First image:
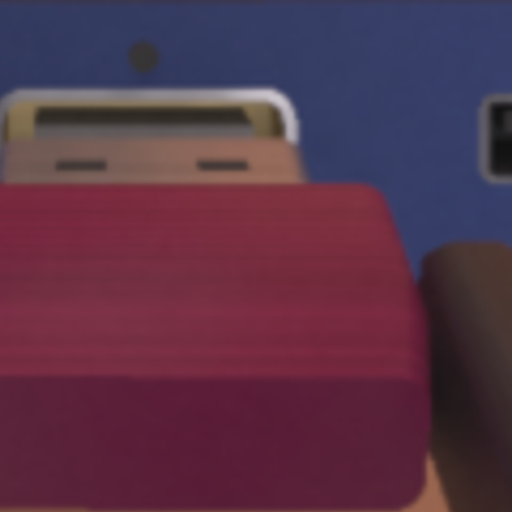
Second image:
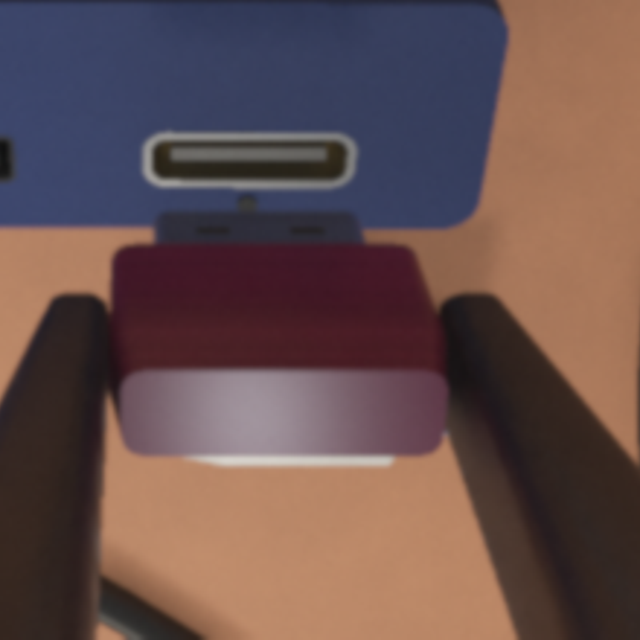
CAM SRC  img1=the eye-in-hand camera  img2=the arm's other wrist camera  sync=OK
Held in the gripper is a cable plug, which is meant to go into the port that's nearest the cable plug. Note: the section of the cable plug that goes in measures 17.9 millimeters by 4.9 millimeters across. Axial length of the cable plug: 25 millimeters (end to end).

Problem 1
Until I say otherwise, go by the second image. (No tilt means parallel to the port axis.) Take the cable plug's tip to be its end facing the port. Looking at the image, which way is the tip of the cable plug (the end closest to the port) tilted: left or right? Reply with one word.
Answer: left

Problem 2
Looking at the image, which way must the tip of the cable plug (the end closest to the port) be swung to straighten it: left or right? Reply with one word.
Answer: right

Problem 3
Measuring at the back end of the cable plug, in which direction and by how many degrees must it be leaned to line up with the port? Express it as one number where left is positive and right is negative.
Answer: +2°

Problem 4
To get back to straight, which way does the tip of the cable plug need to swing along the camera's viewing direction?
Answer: Toward the camera

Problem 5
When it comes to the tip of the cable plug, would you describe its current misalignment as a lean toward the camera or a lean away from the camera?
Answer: Away

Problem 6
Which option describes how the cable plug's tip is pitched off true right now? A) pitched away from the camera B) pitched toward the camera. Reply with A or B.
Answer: A
